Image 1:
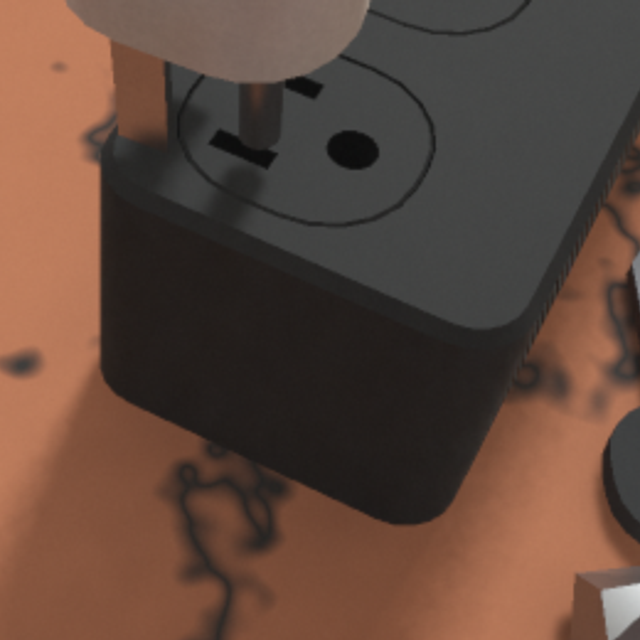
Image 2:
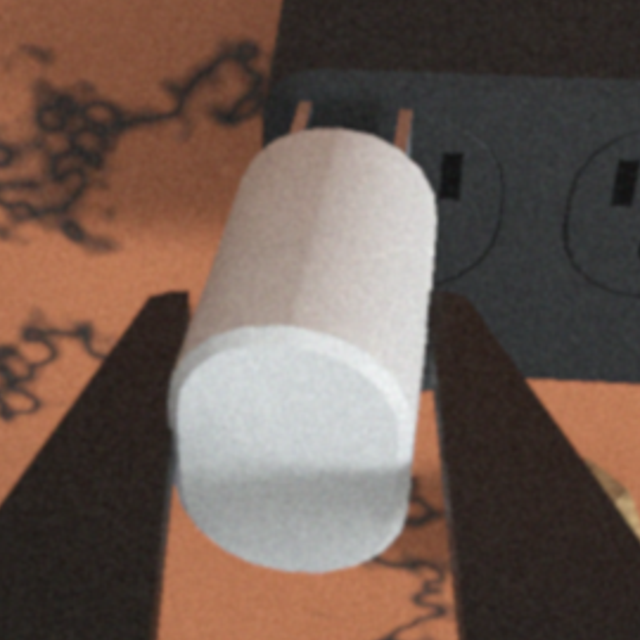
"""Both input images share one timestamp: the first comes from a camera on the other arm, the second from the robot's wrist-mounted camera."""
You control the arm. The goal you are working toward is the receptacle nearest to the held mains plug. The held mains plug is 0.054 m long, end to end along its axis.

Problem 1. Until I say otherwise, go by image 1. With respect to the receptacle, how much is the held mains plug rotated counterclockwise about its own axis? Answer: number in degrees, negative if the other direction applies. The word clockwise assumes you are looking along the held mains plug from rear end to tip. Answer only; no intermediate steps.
0
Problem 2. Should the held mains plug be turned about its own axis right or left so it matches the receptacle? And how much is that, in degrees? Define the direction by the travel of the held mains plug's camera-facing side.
0°
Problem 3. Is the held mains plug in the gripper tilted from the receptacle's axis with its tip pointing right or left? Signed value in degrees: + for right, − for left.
4
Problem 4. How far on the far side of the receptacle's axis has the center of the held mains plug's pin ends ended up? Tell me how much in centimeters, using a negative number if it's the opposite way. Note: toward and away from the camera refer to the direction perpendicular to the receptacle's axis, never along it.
-0.3
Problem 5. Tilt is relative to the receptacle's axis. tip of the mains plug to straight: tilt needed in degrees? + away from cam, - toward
-4°
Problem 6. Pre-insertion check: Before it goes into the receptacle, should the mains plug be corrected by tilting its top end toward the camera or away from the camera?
Its top end should be tilted 4° away from the camera.
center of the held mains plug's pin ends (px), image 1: [213, 118]
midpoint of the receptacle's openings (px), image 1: [306, 130]
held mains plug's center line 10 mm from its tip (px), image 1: [212, 49]
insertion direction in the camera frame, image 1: [-0.05, 0.46, 0.89]
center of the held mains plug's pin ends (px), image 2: [354, 159]
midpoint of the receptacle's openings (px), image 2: [401, 205]
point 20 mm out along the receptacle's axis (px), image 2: [400, 304]
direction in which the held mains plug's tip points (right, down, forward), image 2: [0.15, -0.53, 0.83]
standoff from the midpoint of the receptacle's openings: 0.3 cm
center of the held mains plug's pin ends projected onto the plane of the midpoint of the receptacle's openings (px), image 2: [355, 147]
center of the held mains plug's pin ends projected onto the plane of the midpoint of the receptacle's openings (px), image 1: [211, 136]
